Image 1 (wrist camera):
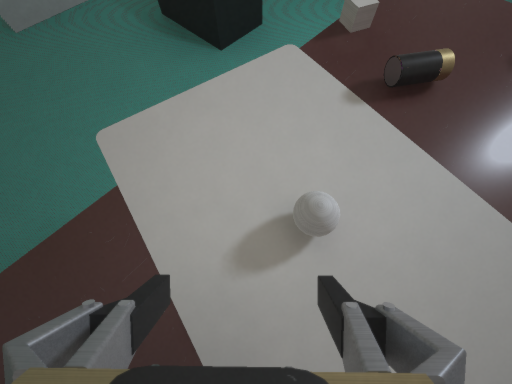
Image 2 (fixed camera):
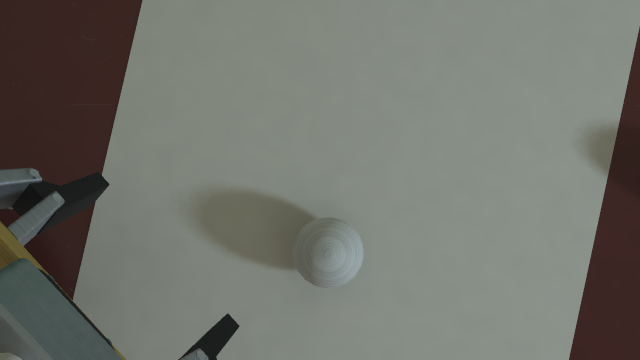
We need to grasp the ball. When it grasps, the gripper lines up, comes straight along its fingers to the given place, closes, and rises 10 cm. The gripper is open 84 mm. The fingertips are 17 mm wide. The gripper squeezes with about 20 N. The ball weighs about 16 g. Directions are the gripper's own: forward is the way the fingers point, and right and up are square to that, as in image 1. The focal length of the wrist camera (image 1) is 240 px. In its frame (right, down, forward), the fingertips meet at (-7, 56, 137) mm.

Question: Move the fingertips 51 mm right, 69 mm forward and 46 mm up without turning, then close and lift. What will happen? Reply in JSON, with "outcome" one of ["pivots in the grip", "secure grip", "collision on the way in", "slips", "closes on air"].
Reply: {"outcome": "secure grip"}
